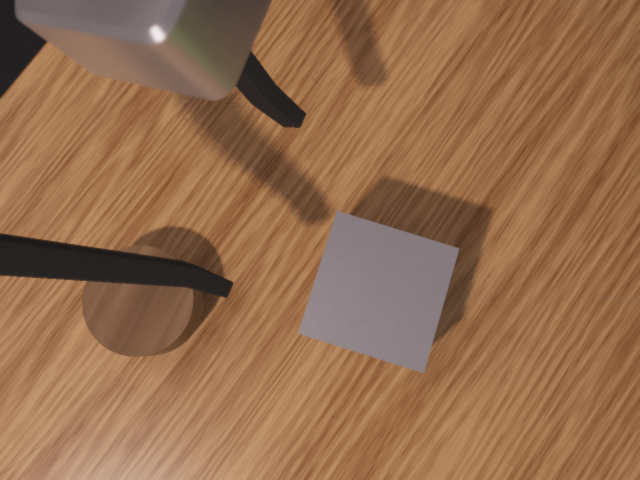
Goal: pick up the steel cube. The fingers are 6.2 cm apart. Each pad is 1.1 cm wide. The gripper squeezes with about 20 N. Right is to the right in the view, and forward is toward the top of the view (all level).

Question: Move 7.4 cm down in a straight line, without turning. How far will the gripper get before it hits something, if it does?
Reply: About 6.5 cm
